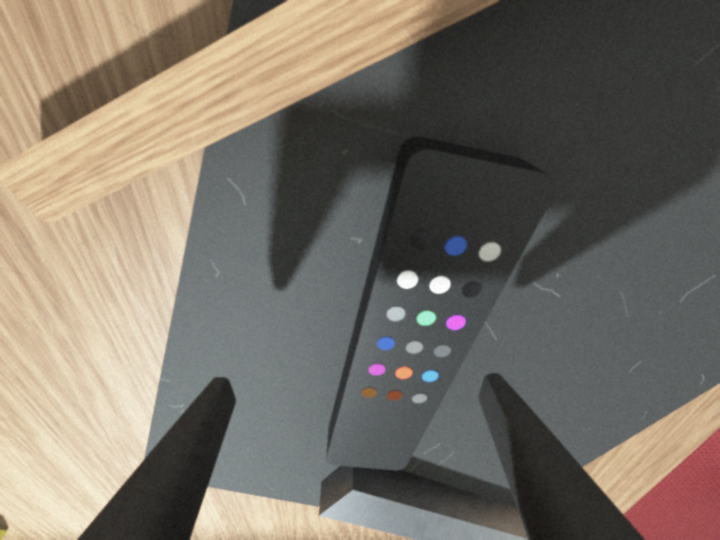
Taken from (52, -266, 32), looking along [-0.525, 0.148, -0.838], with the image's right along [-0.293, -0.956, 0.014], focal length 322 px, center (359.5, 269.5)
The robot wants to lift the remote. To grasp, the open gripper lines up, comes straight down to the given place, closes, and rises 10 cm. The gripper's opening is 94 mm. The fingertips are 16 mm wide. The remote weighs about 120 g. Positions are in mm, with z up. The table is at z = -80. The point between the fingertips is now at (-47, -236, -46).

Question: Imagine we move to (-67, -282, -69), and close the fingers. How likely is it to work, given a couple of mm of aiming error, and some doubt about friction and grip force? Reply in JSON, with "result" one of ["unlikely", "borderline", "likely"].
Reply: {"result": "unlikely"}

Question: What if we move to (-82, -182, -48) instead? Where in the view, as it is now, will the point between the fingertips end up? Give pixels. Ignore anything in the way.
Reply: (268, 452)
